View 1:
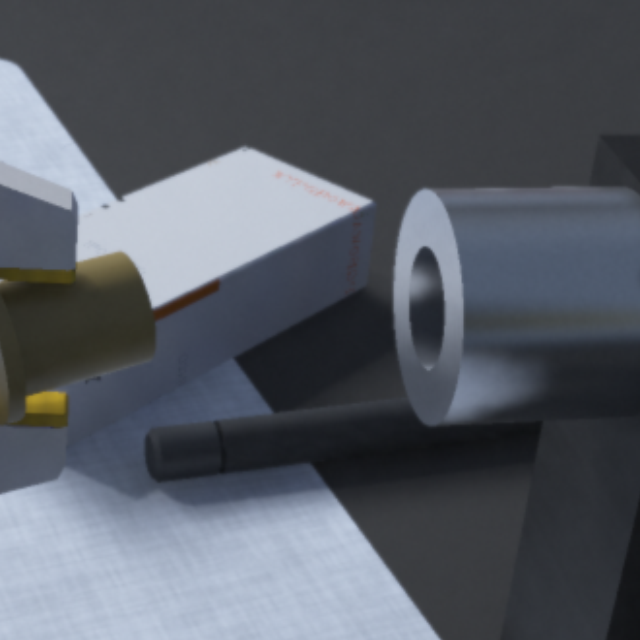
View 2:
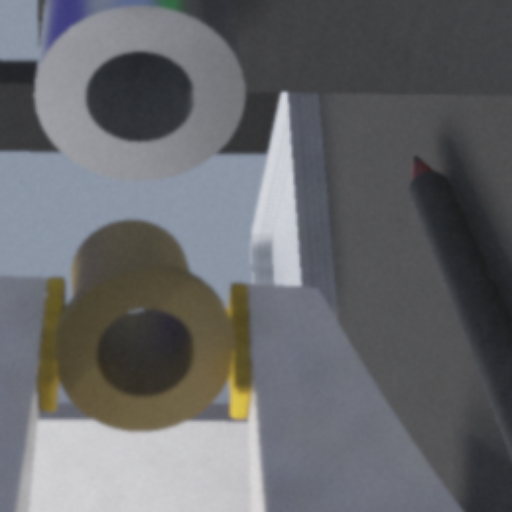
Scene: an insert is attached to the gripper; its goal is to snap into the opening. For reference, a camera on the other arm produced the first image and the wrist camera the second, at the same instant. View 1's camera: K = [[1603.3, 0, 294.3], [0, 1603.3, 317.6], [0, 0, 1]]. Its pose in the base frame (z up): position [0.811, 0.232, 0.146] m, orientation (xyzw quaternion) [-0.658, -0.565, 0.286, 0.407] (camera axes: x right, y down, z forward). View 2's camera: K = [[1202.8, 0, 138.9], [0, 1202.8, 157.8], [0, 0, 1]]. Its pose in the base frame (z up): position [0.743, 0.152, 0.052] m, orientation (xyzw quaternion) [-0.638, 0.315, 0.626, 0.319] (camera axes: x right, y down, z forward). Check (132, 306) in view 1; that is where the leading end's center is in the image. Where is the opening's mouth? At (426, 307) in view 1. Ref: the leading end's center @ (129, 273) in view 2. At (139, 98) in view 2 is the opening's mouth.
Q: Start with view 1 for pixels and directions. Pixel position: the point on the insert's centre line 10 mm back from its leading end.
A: (51, 328)
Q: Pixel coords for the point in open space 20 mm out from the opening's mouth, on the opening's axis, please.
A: (264, 312)
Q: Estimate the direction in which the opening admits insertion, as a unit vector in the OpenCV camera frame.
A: [0.98, -0.03, 0.21]
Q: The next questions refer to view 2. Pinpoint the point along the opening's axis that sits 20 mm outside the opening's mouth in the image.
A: (140, 188)
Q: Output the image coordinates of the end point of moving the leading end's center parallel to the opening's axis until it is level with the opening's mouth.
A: (130, 97)
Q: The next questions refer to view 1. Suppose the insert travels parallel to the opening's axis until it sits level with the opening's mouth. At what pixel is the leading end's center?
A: (427, 298)
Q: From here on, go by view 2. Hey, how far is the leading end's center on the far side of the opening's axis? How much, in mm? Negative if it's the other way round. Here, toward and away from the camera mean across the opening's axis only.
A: -0.1
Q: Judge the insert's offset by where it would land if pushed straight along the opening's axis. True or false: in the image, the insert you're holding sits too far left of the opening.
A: True
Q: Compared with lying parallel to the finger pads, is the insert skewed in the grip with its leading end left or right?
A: left
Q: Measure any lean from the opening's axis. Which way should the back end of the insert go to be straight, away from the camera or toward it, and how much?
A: Away from the camera, 17 degrees.
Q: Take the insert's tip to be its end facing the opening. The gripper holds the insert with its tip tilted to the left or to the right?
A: The tip is tilted to the left.
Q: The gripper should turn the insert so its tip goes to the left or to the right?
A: So the tip goes to the right.
